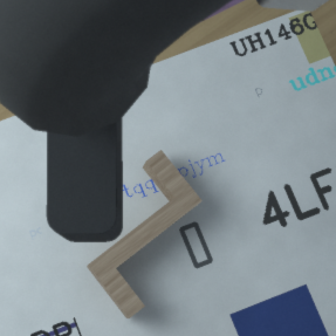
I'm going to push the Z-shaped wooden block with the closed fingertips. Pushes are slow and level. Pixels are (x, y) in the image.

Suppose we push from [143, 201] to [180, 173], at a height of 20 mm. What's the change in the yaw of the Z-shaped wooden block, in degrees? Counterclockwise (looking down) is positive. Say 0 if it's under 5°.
-9
